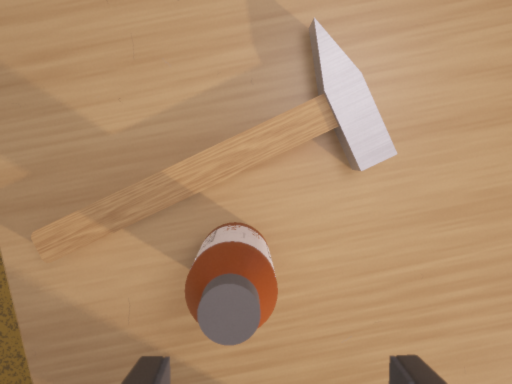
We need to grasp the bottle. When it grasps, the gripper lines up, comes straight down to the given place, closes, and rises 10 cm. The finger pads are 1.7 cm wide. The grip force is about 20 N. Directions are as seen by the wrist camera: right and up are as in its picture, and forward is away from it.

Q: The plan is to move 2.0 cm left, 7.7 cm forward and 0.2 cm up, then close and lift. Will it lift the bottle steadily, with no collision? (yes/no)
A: yes

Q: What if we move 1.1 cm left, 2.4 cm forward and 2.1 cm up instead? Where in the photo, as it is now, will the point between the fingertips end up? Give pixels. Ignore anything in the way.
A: (242, 291)

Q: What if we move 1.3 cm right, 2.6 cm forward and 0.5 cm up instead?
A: (313, 337)

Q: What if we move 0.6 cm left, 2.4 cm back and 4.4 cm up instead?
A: (258, 238)
